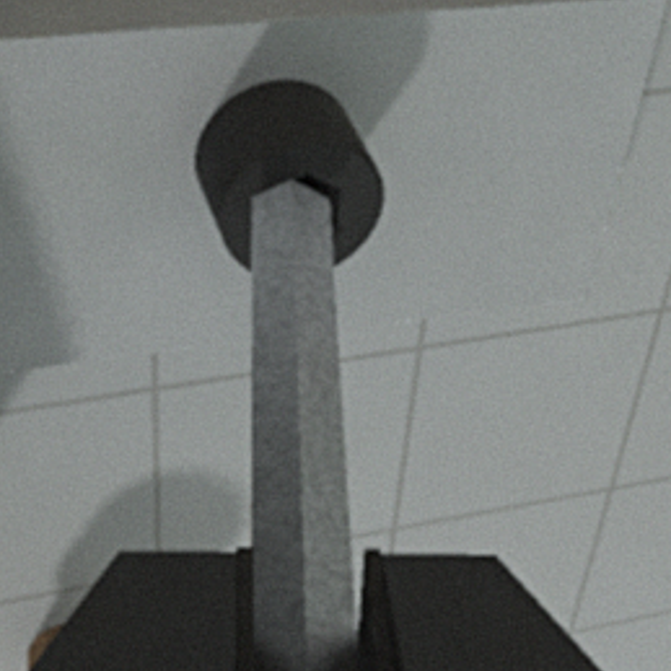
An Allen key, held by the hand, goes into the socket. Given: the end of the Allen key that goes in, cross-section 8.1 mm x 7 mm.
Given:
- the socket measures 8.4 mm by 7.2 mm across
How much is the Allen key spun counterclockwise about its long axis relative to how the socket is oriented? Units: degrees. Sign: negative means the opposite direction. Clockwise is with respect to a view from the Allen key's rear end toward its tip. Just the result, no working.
2
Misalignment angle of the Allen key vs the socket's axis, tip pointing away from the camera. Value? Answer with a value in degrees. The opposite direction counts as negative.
7
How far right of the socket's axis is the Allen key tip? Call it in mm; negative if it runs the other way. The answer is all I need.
-1.2
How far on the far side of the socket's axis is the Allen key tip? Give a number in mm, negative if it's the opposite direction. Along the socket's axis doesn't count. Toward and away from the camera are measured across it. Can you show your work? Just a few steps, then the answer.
Tip at (289, 214), socket at (304, 213)
Gap along the axis ≈ 2.6 mm
Pushed straight in, it lands at (282, 197)
Its miss has a component of 24.5 px towards the camera
Scale that way ≈ 8.37 px/mm
Offset = 24.5 / 8.37 = 2.9 mm
Answer: -2.9
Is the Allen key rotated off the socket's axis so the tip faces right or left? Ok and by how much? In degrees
13° right
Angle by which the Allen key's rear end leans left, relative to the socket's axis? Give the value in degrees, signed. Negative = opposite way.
13
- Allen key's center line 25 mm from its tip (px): (295, 395)
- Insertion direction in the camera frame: [-0.29, -0.68, 0.68]
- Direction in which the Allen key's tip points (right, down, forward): [-0.03, -0.68, 0.73]
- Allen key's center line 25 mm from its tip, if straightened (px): (376, 394)
